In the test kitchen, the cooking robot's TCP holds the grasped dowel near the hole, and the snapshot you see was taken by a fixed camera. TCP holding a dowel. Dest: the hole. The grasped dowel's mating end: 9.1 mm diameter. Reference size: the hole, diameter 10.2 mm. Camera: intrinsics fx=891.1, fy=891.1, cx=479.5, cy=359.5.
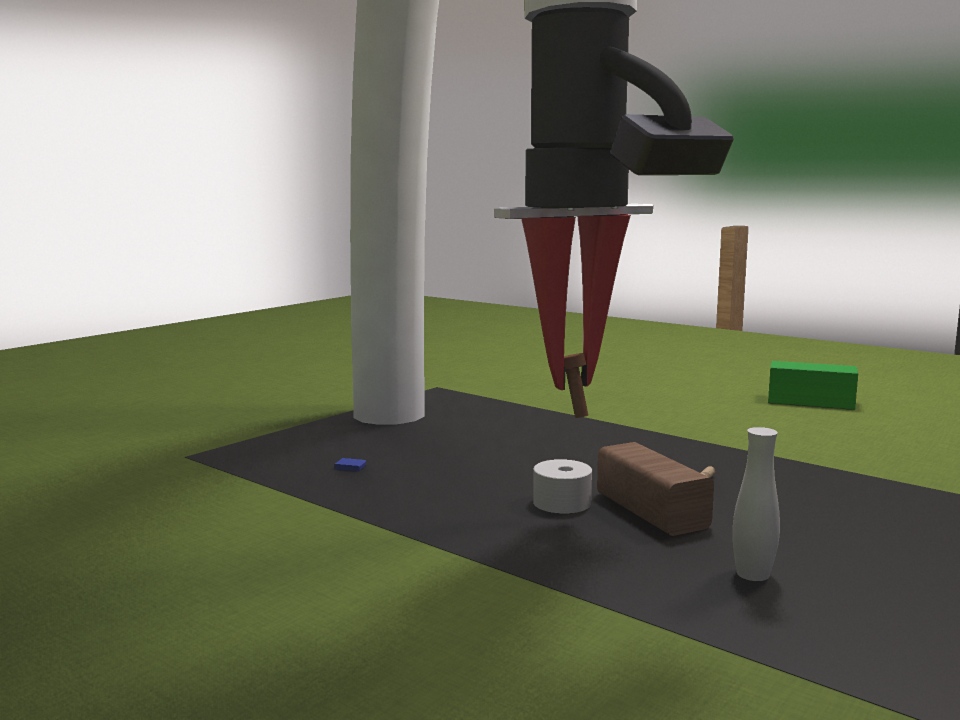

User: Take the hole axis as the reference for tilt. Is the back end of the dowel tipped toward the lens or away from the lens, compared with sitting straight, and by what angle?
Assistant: Away from the lens, 8°

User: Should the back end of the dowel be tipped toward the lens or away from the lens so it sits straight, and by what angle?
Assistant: Toward the lens, 8°

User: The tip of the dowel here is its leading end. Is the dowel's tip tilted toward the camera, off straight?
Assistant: Yes.

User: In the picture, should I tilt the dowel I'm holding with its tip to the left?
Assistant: Yes

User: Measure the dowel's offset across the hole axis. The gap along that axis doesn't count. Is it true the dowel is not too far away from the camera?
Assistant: Yes

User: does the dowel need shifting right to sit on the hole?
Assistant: no

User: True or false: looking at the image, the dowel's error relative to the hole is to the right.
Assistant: True

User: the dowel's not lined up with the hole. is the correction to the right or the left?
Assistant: to the left
